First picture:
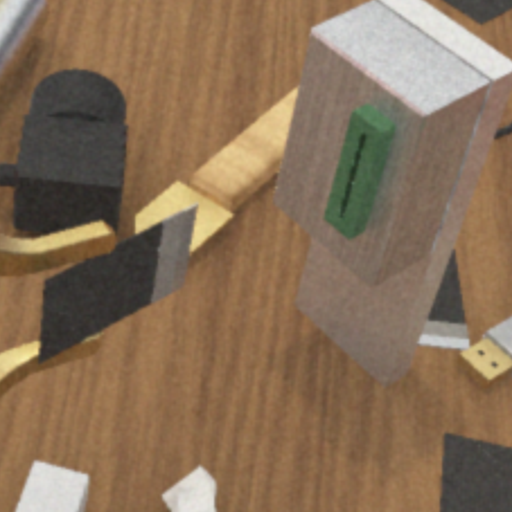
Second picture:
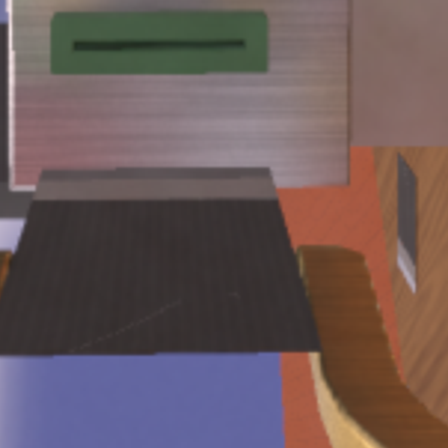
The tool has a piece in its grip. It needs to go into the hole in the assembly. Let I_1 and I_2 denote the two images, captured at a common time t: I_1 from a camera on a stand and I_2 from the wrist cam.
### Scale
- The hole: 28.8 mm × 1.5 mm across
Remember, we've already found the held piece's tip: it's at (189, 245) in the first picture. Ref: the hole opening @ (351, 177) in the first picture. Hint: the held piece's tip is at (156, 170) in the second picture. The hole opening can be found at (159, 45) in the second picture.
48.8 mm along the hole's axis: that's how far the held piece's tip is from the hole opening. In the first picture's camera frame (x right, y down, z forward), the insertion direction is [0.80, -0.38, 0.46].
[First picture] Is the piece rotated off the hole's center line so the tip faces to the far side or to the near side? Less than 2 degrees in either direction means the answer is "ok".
ok
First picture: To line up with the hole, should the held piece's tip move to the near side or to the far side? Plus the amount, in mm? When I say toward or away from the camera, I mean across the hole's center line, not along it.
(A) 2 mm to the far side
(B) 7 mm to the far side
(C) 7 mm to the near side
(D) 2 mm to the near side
D
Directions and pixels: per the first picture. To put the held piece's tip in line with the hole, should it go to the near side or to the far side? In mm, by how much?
2 mm to the near side
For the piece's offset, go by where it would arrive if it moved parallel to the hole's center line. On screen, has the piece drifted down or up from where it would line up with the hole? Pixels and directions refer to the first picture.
Up
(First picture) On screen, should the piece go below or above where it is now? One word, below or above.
below
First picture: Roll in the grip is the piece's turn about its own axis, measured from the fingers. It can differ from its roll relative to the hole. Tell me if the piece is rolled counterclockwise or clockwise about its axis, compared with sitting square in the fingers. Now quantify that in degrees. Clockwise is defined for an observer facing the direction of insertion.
0.0 degrees
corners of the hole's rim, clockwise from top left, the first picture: (361, 132), (365, 135), (341, 220), (337, 216)
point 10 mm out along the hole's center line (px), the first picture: (322, 192)
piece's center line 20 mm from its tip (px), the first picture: (122, 281)
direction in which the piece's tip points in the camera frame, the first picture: [0.80, -0.38, 0.46]
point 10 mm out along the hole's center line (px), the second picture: (159, 60)
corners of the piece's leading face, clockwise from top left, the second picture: (46, 168), (265, 166), (265, 172), (46, 174)
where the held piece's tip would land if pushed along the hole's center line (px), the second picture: (158, 69)
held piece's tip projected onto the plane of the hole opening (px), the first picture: (339, 167)
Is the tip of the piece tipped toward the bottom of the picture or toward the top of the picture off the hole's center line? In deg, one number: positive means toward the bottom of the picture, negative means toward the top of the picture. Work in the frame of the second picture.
0.0
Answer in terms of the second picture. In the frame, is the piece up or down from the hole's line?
It's down from the line in the frame.
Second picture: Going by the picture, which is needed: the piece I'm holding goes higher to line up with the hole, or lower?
higher
